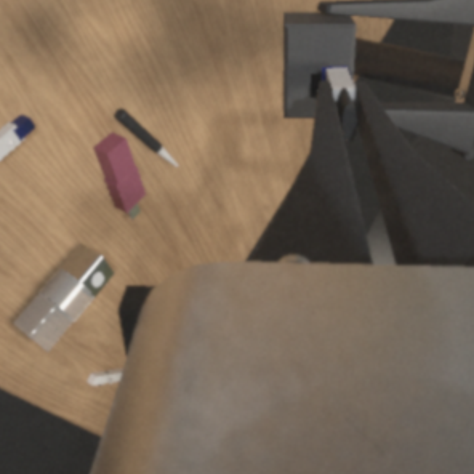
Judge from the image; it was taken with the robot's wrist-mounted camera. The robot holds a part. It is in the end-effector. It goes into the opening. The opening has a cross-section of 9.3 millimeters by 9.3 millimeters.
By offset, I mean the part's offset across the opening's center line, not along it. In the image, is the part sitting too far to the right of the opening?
Yes
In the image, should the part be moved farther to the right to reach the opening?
No
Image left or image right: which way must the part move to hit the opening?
Image left
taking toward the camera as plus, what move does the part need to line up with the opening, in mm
-3 mm
